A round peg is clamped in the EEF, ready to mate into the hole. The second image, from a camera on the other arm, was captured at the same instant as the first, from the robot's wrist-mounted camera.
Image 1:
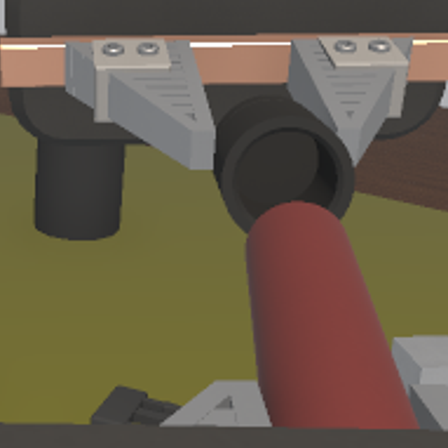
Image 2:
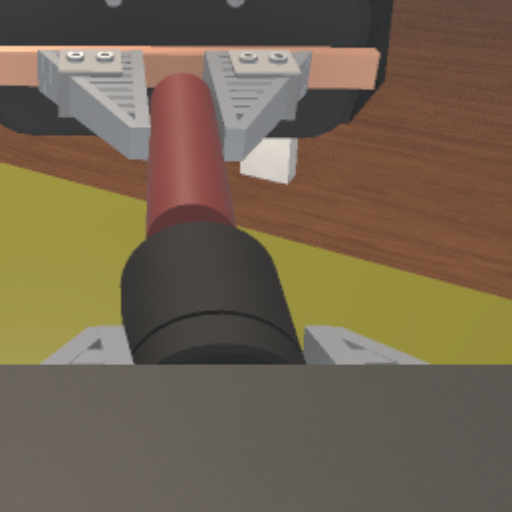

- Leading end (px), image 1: (297, 250)
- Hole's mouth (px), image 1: (288, 182)
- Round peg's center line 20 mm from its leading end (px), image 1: (309, 305)
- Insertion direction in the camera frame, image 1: [0.01, -0.19, 0.98]
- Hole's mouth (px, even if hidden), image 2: (198, 286)
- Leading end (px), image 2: (191, 245)
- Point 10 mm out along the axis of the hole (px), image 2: (191, 248)
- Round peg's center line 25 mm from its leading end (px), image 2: (187, 186)
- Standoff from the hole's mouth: 20.3 mm
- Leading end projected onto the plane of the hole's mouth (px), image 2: (204, 319)
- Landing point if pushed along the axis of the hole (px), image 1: (278, 217)
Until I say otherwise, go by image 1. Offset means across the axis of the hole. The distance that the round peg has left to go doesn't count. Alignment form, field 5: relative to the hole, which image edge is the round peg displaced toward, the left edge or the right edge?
Left edge
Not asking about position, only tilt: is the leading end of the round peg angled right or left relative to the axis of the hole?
Right
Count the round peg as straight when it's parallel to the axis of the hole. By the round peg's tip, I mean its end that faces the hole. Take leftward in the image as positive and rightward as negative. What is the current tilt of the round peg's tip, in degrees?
-4°
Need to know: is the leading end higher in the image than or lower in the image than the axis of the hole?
Lower
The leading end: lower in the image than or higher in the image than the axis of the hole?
Lower
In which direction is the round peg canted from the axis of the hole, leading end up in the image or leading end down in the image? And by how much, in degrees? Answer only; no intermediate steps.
6 degrees up
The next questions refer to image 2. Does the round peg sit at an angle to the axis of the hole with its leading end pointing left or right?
Left
